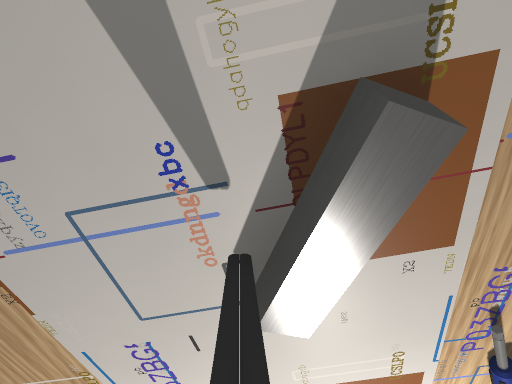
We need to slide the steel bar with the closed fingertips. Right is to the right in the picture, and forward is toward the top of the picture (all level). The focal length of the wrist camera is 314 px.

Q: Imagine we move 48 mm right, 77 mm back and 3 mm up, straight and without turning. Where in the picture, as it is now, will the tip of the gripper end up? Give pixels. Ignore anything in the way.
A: (323, 349)

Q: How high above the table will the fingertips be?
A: 24 mm

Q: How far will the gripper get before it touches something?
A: About 22 mm
